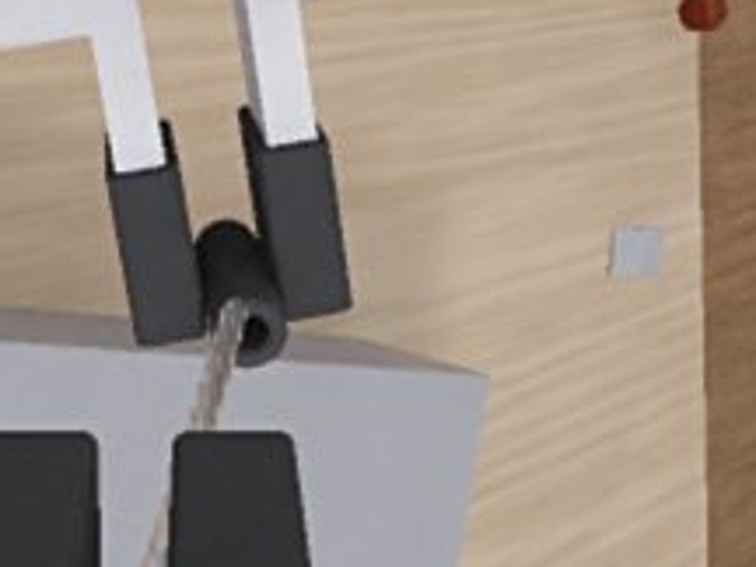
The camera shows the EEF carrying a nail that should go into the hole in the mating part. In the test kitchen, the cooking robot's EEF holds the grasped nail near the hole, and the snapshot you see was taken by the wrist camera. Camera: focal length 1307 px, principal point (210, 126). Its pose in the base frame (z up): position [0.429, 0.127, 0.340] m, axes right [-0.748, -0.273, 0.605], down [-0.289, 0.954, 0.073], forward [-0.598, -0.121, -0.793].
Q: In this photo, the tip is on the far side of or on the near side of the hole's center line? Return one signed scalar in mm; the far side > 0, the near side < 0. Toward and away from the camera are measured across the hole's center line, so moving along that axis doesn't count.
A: -6

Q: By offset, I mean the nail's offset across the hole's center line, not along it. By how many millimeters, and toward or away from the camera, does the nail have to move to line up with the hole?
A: 6 mm away from the camera.

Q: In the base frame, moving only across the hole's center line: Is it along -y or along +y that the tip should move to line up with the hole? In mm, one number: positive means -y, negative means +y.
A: -5

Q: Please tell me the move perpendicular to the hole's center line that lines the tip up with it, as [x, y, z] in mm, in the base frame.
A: [-4.0, 4.8, 0.0]

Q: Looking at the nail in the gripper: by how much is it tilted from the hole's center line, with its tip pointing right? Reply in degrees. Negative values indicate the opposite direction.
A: 12.8

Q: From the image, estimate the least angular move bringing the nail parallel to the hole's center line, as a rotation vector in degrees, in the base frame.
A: [6, -12, 2]

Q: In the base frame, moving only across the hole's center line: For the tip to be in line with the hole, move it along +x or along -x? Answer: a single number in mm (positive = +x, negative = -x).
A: -4

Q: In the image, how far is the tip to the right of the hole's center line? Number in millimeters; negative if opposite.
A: 0

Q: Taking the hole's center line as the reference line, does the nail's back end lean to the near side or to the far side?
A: near side

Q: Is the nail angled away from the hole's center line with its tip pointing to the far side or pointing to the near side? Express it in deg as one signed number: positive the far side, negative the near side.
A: 3.9

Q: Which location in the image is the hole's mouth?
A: (250, 334)

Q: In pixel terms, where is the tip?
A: (239, 296)

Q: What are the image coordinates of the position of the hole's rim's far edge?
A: (255, 351)

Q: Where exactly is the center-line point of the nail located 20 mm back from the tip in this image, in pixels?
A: (215, 378)

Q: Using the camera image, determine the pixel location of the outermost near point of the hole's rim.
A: (245, 317)

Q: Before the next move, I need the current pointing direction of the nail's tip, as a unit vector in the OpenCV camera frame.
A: [0.14, -0.27, 0.95]

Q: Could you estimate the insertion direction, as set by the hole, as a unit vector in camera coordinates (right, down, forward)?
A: [-0.10, -0.28, 0.96]

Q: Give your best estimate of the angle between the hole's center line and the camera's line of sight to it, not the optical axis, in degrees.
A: 26.4

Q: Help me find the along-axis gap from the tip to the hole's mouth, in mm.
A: 3

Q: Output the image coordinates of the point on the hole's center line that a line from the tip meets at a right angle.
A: (253, 344)

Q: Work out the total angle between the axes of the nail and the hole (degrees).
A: 13.4
